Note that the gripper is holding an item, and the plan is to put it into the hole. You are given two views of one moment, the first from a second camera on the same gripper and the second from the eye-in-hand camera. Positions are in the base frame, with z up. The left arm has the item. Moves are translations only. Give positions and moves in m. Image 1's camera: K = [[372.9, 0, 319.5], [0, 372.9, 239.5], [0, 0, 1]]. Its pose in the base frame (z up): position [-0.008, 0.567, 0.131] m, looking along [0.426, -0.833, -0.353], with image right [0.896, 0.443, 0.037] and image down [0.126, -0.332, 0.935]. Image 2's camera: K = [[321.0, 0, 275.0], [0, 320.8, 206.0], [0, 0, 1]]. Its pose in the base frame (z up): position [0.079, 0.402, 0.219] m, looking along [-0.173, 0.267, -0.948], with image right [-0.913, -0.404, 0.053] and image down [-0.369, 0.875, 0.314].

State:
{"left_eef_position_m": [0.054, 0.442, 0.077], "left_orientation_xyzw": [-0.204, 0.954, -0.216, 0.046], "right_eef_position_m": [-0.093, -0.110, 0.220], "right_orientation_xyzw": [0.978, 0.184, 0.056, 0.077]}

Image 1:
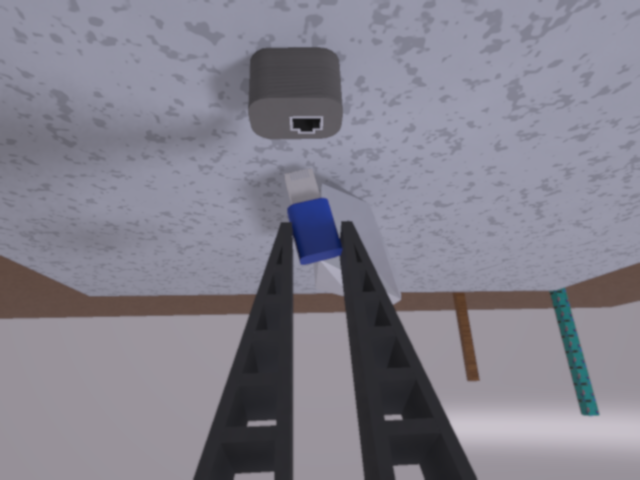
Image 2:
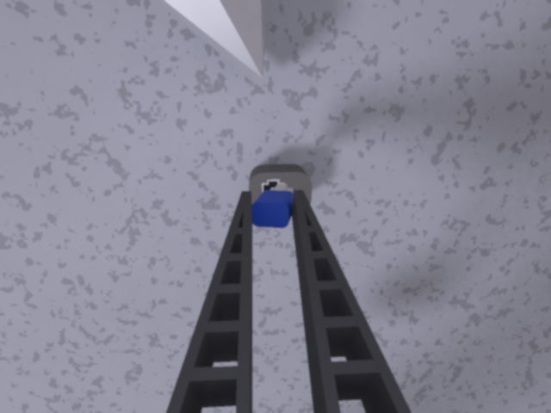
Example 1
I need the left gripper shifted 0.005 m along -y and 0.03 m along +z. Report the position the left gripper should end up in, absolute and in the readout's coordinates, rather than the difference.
[0.054, 0.437, 0.107]
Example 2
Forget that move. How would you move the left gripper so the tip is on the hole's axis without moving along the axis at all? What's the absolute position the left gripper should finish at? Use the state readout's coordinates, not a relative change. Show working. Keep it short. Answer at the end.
Now at [0.054, 0.442, 0.077]
Move by [0.002, 0.005, 0.000]
x: 0.054 + 0.002 = 0.056
y: 0.442 + 0.005 = 0.447
z: 0.077 + 0.000 = 0.077
Final answer: [0.056, 0.447, 0.077]
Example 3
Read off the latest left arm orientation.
[-0.204, 0.954, -0.216, 0.046]
